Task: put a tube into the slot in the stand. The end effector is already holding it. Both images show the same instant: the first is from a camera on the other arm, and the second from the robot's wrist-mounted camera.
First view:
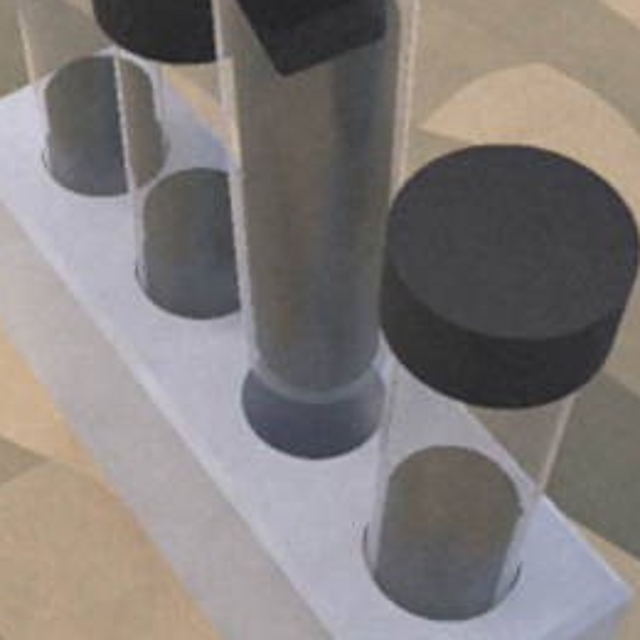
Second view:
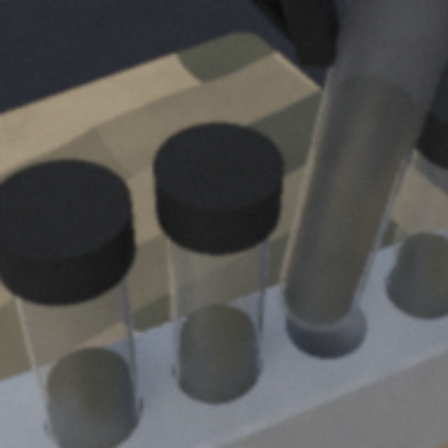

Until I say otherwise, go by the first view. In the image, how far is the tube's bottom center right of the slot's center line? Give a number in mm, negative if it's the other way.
0.1

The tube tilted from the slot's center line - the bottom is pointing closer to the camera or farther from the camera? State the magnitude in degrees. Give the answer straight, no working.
5.6° farther

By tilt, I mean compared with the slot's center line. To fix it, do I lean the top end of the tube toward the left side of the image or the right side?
Right side

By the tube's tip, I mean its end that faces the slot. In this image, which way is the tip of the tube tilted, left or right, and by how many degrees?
Right, 1.9 degrees

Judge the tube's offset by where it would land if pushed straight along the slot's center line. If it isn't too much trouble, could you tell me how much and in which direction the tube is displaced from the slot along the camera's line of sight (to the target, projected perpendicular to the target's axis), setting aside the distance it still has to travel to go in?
3.3 mm away from the camera

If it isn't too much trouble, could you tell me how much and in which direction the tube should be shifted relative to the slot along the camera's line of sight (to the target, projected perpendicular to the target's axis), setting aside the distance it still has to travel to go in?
3.3 mm toward the camera
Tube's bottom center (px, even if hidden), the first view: (317, 342)
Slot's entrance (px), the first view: (314, 396)
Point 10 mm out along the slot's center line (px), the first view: (316, 358)
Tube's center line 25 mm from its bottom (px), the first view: (316, 245)
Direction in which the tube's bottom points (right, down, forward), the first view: [0.09, 0.49, 0.87]
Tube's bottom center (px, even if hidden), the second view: (317, 299)
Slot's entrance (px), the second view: (326, 324)
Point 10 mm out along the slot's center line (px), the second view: (330, 300)
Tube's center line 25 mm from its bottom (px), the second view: (335, 237)
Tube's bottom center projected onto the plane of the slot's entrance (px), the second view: (314, 321)
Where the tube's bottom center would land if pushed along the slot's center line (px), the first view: (315, 378)
